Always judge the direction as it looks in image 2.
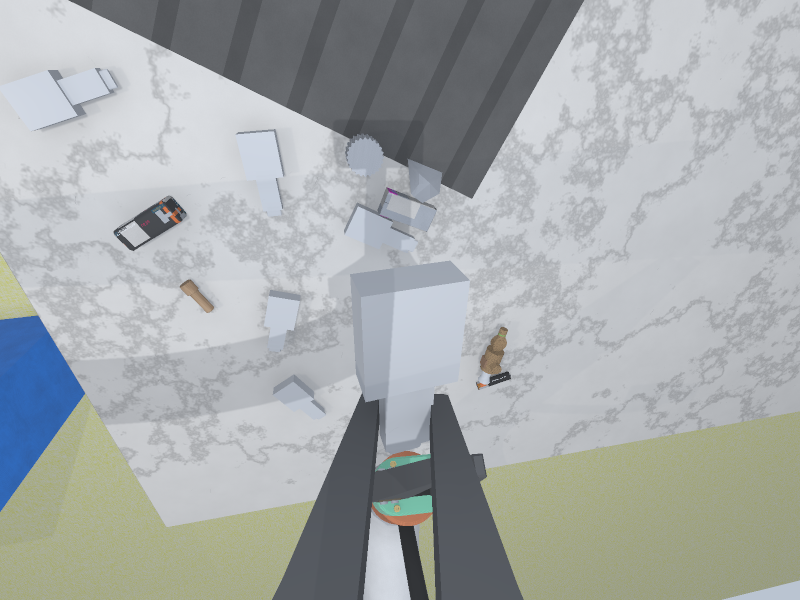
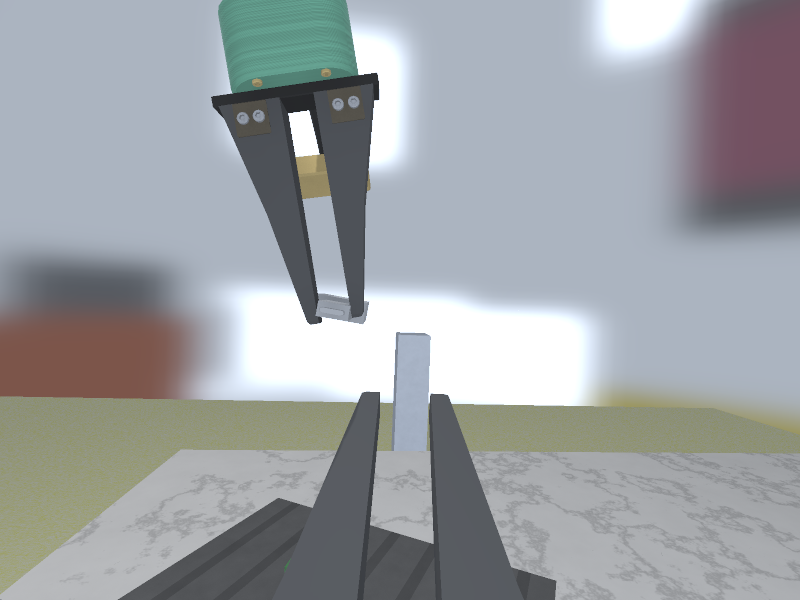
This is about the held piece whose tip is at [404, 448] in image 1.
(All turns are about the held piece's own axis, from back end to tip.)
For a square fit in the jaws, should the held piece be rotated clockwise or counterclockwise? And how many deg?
Counterclockwise, 19.8°
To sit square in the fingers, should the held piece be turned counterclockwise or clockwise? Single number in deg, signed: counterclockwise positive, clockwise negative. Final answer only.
19.8
